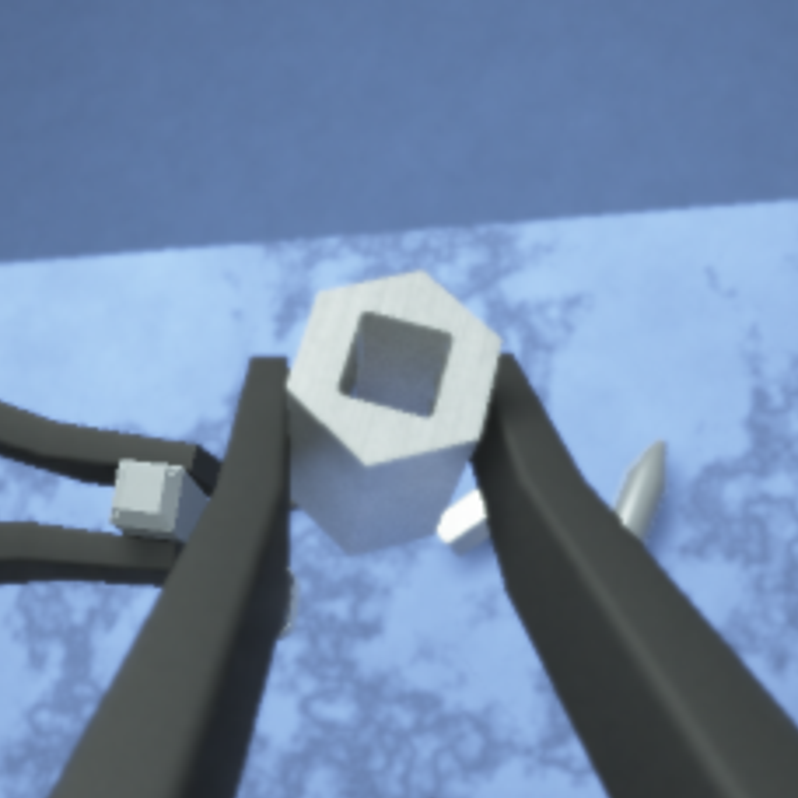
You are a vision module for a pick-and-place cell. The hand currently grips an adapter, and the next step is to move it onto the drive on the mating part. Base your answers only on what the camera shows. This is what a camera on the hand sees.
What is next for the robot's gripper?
Swing the adapter's rear end 8 deg left and 3 deg down in the image, pivoting on its leading end. Roll it 10 deg counterclockwise, as seen from its rear end. Shift the adapter 31.4 mm left and 0.7 mm down in the image. Then guide it straight on.
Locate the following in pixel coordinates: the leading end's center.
(373, 477)
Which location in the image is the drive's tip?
(142, 491)
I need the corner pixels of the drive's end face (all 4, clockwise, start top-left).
(120, 461), (174, 467), (164, 522), (110, 515)
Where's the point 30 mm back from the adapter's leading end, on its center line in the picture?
(392, 382)
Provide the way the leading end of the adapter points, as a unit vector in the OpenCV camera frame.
[-0.01, 0.53, 0.85]
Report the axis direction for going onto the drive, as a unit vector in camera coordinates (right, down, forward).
[0.12, 0.48, 0.87]
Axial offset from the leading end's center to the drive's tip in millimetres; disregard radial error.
1.6 mm
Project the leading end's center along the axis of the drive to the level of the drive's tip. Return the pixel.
(373, 480)
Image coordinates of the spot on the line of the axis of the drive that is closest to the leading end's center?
(138, 488)
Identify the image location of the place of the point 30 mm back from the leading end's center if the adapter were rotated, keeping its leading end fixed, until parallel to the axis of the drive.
(354, 398)
